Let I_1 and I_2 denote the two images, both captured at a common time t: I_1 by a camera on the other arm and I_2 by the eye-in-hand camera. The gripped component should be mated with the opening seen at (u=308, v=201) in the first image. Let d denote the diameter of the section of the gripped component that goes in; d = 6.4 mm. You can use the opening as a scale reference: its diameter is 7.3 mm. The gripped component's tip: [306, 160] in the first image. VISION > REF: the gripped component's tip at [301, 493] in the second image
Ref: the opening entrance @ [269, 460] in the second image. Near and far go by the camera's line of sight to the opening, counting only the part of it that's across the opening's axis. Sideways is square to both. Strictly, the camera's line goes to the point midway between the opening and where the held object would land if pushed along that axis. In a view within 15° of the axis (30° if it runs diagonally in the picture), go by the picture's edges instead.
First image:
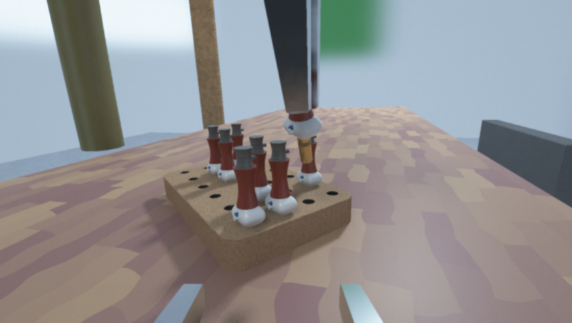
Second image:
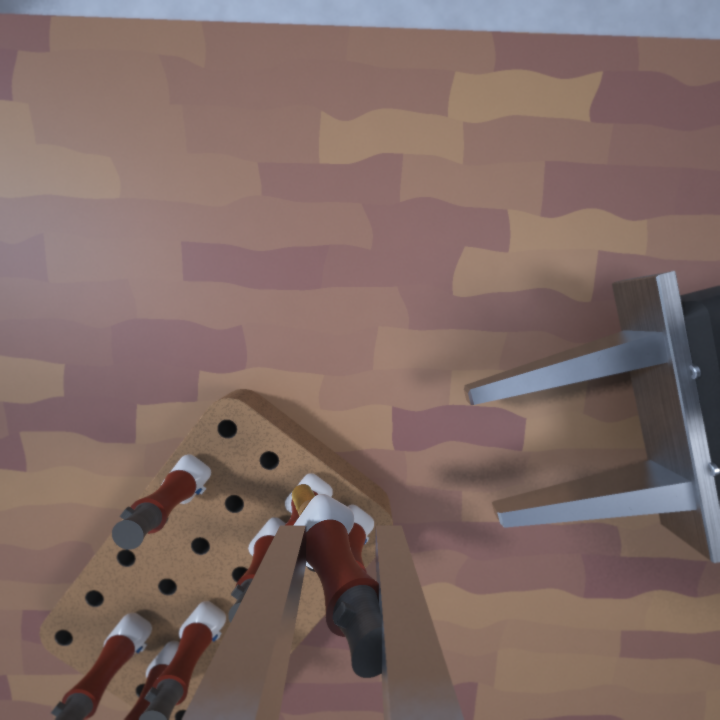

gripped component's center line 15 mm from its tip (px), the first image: [303, 135]
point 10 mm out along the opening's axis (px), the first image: [308, 186]
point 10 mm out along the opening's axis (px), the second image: [262, 471]
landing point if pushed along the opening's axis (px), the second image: [314, 454]
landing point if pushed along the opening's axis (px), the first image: [307, 214]
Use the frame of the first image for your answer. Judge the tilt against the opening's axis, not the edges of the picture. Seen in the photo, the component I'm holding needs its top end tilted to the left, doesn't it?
No
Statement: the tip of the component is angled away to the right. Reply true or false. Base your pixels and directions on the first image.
true
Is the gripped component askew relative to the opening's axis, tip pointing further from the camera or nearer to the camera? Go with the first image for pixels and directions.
further
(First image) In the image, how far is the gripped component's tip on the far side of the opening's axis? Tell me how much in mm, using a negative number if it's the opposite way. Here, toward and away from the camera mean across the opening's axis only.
-17.9
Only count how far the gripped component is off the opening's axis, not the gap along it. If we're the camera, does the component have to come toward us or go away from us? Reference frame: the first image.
away from us
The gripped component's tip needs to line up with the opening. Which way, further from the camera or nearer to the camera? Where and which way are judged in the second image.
further
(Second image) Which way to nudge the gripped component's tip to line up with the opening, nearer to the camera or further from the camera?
further
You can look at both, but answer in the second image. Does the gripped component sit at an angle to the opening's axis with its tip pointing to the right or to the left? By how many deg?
left, 20°
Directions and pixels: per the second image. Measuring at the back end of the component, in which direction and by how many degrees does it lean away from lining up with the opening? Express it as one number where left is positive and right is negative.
-20°
